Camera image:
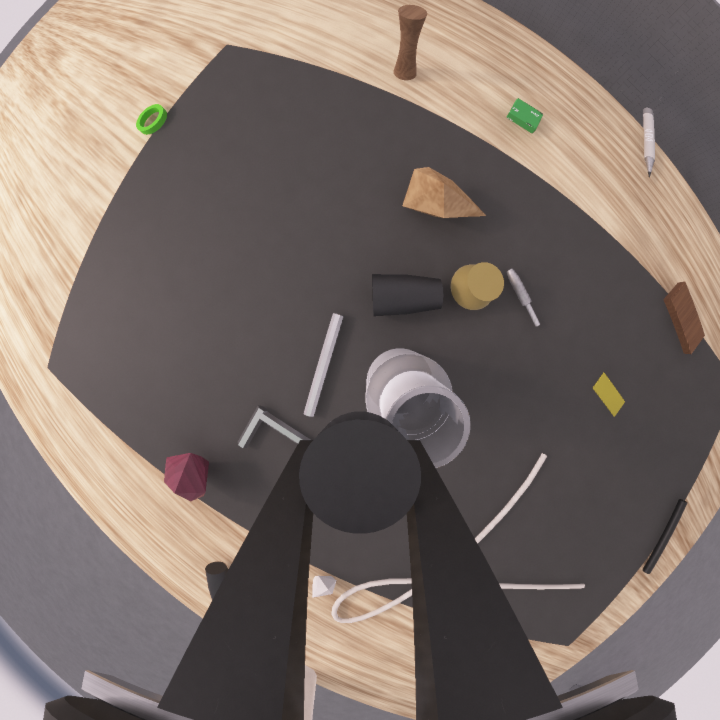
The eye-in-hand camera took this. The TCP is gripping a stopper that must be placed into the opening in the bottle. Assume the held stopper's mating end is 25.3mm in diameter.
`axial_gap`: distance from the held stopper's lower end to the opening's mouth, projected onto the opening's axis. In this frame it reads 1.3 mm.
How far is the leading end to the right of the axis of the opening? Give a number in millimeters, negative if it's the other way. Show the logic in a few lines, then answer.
Leading end at (359, 440), opening at (428, 429)
Gap along the axis ≈ 1.3 mm
Pushed straight in, it lands at (359, 439)
Its miss has a component of 69.1 px to the left
Scale that way ≈ 2.91 px/mm
Offset = 69.1 / 2.91 = 23.7 mm
Final answer: -23.7
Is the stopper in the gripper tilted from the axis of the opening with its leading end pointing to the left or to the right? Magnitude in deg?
3° left
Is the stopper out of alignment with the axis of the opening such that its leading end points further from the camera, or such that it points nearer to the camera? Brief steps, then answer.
Leading end at (359, 440)
30 mm back along its center line: (360, 463)
If it were straight, that would be at (356, 475)
The difference has a component of 10.9 px nearer to the camera
At about 3.57 px/mm, that's 10.9 / 3.57 = 3.1 mm
Its back end leans asin(3.1 / 30) = 6° that way, so its leading end points further from the camera
Final answer: Further
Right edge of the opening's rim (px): (463, 420)
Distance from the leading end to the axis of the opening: 23.8 mm
